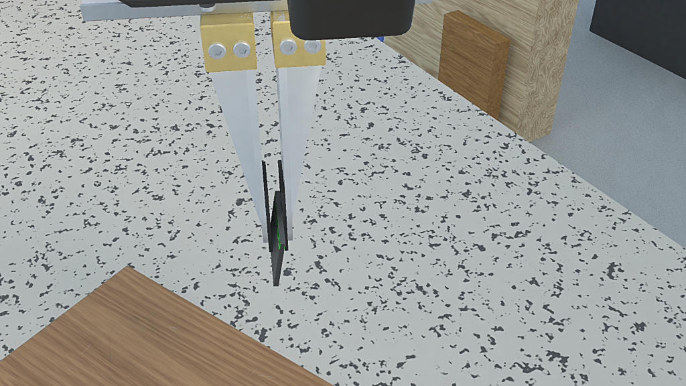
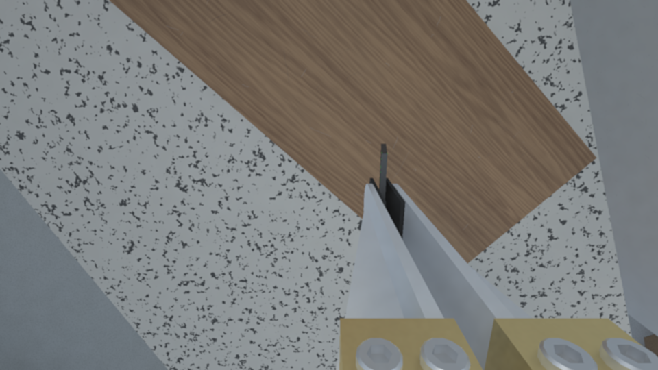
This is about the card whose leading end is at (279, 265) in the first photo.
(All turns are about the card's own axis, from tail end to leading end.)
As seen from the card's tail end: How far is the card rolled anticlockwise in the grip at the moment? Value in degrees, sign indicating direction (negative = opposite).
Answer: 9
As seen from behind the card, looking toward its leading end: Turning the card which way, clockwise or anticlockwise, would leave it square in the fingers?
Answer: Clockwise
